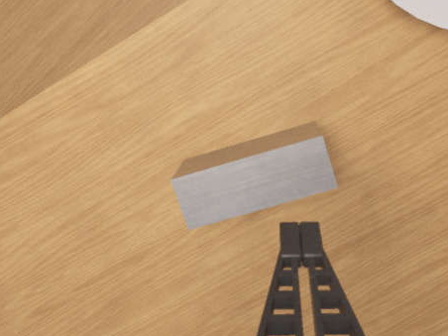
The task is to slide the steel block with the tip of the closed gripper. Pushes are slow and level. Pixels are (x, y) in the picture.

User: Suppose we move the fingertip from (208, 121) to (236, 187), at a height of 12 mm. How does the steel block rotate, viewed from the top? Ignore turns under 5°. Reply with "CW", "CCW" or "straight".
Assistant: CCW
